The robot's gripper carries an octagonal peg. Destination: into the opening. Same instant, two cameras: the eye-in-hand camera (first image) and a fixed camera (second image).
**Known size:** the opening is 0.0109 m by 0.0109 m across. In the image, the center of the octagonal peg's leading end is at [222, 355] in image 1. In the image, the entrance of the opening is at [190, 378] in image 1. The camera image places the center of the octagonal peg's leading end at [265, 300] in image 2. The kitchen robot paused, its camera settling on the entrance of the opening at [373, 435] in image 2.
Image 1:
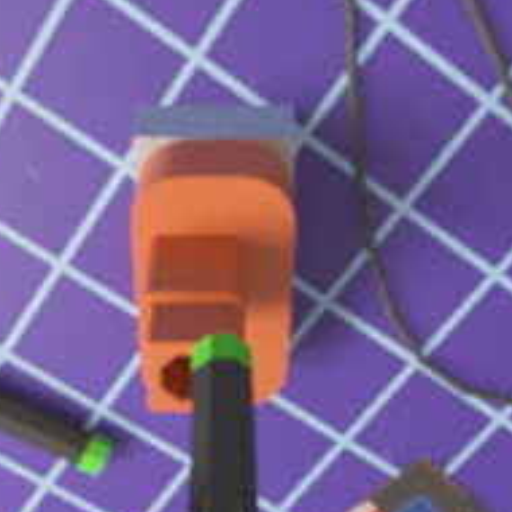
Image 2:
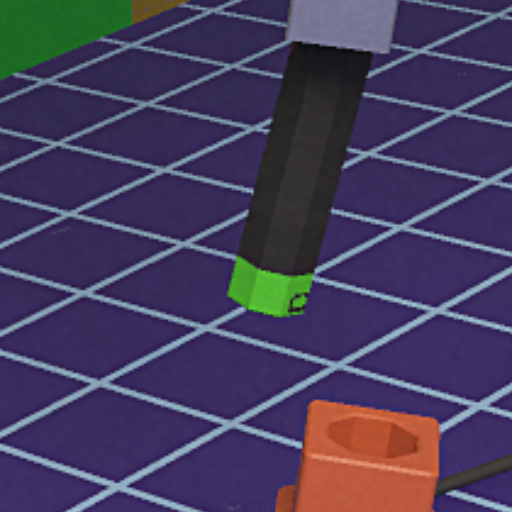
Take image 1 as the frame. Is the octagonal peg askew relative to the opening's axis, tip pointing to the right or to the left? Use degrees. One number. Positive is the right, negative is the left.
0
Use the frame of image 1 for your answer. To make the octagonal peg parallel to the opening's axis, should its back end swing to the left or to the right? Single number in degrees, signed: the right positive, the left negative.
0
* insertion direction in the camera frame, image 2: [-0.08, 0.90, 0.42]
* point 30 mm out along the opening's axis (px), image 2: [413, 211]
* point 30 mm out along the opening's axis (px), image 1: [184, 497]
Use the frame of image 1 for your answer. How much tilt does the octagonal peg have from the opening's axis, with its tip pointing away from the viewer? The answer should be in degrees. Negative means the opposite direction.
-5
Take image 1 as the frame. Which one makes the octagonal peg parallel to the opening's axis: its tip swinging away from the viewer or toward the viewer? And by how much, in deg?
5° away
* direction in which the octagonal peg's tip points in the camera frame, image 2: [-0.16, 0.89, 0.43]
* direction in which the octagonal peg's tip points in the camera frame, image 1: [0.00, -0.69, 0.72]
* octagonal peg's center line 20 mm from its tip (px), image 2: [304, 152]
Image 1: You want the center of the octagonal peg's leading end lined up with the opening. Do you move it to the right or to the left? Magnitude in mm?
5.4 mm left
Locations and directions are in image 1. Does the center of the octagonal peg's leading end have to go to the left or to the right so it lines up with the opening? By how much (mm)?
5.4 mm left
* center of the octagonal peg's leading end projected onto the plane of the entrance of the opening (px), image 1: [223, 309]
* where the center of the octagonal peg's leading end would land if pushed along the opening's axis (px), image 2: [250, 395]
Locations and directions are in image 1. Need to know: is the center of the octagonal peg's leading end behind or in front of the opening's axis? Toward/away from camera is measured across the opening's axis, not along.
in front
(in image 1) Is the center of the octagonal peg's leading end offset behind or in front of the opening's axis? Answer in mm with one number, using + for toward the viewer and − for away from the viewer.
+15.7
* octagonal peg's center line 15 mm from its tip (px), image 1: [222, 422]
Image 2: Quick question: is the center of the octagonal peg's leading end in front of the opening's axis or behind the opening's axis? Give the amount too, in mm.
5.5 mm behind
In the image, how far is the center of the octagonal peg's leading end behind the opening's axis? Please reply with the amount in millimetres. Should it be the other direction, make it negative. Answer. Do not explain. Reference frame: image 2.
+5.5
